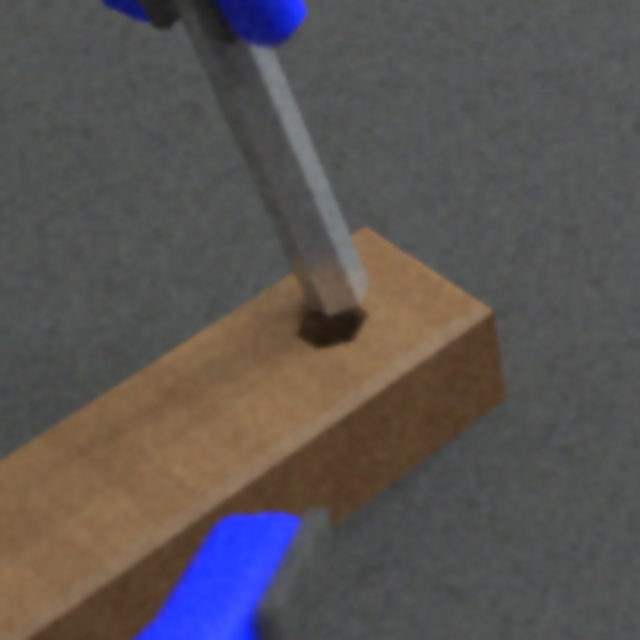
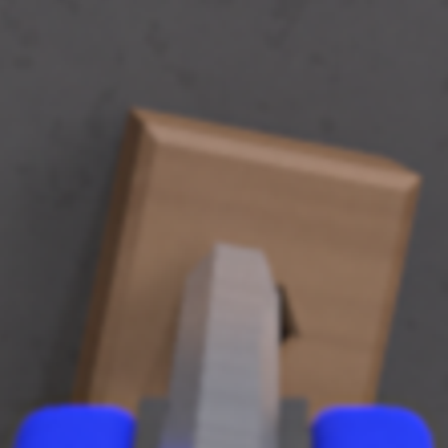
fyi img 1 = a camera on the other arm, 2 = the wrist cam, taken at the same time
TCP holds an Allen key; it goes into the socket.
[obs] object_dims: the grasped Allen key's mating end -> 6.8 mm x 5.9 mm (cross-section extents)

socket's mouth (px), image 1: (328, 322)
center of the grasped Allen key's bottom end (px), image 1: (340, 296)
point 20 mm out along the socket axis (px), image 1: (293, 173)
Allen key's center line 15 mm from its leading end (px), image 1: (293, 186)
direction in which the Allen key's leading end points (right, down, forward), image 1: [0.18, 0.70, 0.69]
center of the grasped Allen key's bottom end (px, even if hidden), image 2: (232, 285)
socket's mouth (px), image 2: (245, 328)
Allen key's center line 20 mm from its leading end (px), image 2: (227, 351)
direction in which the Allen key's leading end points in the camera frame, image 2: [0.00, -0.20, 0.98]
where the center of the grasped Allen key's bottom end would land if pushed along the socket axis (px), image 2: (231, 283)
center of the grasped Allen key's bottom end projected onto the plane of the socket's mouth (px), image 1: (341, 300)
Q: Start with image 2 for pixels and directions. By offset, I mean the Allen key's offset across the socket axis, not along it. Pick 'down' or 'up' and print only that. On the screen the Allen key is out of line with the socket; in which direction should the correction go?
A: down
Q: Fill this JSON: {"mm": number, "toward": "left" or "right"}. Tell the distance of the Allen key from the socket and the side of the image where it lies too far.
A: {"mm": 1, "toward": "left"}
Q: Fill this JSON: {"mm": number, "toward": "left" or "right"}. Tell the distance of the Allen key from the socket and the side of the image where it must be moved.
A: {"mm": 1, "toward": "right"}
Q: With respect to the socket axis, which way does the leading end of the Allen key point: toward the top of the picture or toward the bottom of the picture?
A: up
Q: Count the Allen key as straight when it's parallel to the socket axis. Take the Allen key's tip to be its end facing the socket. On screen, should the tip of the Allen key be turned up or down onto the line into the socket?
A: down
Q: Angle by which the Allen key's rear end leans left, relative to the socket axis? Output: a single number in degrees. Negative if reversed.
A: 8
